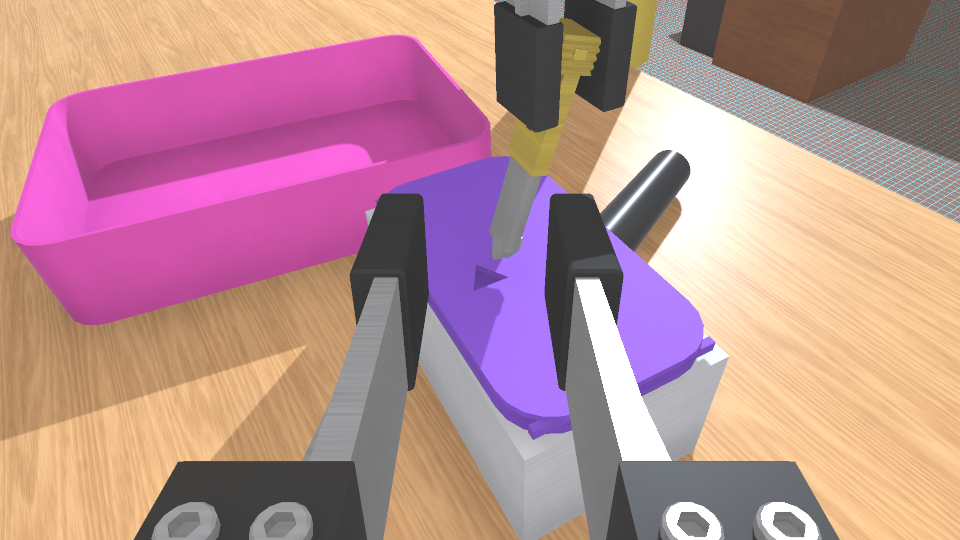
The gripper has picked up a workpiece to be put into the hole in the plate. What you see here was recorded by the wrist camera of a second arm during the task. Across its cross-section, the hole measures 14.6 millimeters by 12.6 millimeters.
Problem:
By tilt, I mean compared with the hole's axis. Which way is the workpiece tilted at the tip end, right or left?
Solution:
Left

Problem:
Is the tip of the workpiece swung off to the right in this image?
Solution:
No.

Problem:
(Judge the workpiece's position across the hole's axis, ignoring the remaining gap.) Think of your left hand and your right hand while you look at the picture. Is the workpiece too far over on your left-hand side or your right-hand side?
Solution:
It's too far over on the right-hand side.

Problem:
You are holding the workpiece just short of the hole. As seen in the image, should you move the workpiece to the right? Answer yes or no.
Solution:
No

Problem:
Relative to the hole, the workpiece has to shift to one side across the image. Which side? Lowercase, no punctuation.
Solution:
left

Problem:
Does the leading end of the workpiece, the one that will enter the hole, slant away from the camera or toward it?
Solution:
toward

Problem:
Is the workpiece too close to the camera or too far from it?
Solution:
Too far

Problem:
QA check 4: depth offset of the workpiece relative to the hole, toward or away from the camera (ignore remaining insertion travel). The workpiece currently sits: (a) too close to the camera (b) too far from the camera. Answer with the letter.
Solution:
b
